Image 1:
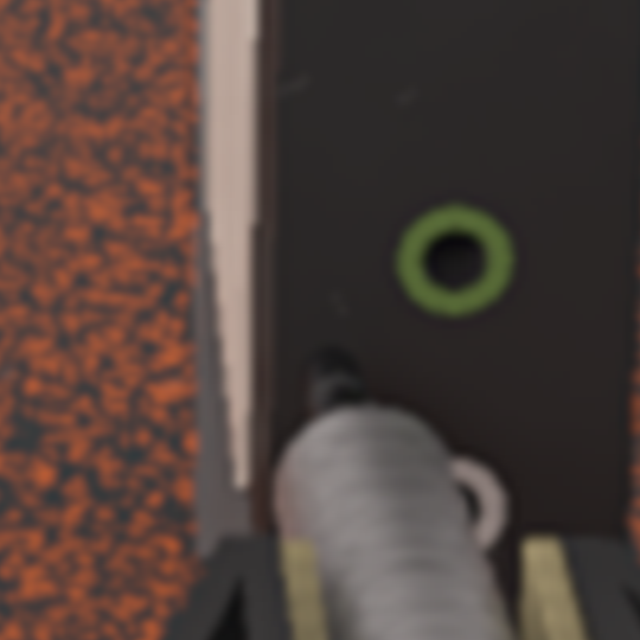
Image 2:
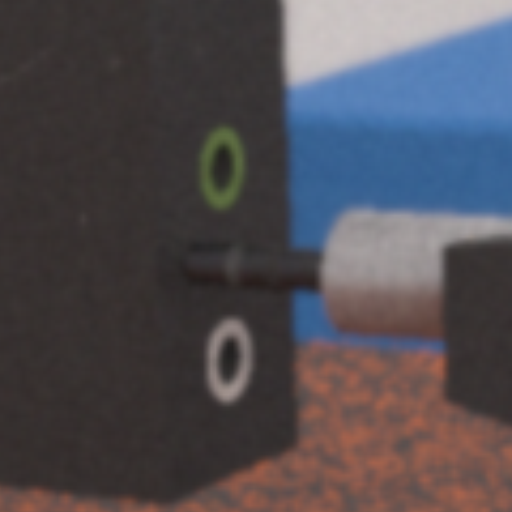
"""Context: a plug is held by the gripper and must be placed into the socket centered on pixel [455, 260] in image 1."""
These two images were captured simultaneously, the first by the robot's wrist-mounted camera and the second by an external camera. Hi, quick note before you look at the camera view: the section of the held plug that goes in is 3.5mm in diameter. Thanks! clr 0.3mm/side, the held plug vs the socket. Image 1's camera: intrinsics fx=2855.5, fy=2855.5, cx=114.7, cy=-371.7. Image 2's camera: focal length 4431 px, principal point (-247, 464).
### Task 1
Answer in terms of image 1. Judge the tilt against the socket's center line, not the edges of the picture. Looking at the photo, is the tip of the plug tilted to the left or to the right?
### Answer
To the left.
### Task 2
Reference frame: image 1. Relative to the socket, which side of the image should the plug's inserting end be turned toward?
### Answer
Right
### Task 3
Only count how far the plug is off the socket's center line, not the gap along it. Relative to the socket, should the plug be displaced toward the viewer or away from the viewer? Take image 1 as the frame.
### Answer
Toward the viewer
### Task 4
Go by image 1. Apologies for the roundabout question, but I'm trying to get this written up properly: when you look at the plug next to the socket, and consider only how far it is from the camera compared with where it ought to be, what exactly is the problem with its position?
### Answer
It's too far from the camera
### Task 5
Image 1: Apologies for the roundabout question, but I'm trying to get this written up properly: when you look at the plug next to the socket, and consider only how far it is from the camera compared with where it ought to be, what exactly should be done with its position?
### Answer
Move it closer to the camera
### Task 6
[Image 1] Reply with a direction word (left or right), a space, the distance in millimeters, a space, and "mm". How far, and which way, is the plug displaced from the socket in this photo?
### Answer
left 8.6 mm
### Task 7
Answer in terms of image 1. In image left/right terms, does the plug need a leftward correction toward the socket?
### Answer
No
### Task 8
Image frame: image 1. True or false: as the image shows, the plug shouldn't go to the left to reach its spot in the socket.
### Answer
True
